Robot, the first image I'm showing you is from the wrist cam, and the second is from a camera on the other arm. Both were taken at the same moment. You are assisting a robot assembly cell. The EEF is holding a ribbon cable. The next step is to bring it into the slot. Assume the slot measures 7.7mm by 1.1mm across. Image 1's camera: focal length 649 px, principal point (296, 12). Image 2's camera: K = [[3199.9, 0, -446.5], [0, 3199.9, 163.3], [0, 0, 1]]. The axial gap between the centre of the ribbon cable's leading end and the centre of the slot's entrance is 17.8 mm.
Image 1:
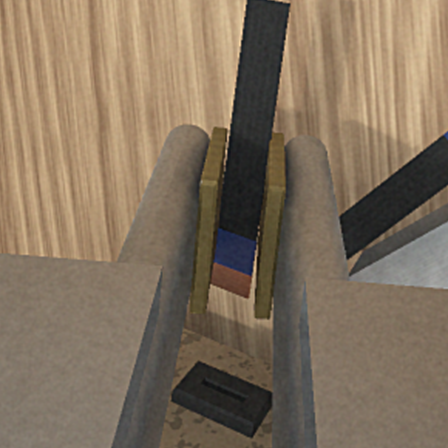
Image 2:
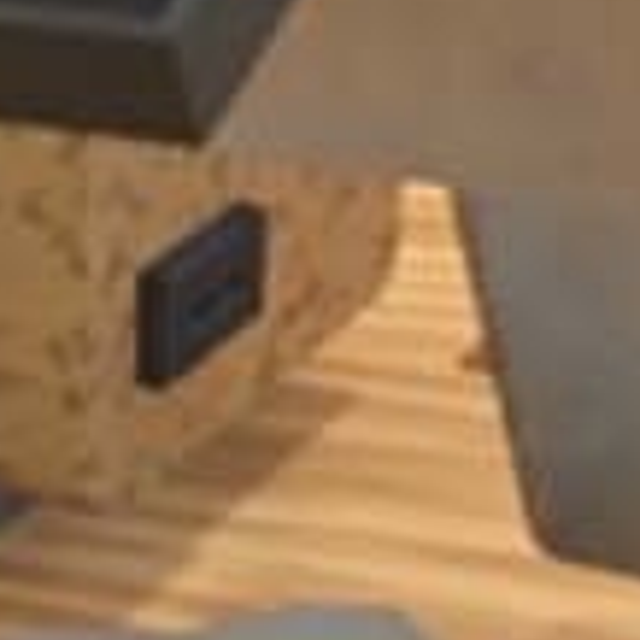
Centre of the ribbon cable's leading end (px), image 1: (229, 290)
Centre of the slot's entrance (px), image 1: (224, 389)
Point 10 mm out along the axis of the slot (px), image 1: (231, 336)
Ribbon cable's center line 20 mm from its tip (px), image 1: (244, 175)
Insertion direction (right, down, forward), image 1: [-0.13, 0.98, 0.16]
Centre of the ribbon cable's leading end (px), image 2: (478, 345)
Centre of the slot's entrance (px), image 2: (219, 298)
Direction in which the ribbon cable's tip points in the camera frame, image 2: [-0.79, -0.19, 0.58]
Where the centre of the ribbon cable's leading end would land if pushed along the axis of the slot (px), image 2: (228, 289)
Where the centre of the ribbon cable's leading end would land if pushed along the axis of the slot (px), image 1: (216, 387)
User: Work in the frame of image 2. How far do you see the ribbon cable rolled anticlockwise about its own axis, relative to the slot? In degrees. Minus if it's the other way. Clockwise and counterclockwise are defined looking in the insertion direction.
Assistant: -1
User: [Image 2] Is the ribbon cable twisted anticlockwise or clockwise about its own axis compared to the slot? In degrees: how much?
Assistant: Clockwise, 1°
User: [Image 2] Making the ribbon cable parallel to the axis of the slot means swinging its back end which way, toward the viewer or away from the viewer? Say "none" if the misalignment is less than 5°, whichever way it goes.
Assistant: none
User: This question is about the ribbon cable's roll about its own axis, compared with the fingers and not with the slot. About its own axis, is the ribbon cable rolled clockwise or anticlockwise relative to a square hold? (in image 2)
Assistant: Clockwise
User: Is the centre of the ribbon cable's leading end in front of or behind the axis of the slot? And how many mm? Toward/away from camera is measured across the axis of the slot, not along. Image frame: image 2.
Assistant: Behind, 1.2 mm
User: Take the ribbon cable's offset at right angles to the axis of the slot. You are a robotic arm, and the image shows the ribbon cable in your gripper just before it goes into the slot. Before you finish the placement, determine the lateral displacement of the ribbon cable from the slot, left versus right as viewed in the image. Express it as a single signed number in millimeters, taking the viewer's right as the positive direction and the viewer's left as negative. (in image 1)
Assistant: -1.3 mm
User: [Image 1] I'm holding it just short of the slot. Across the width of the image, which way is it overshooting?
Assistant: To the left.
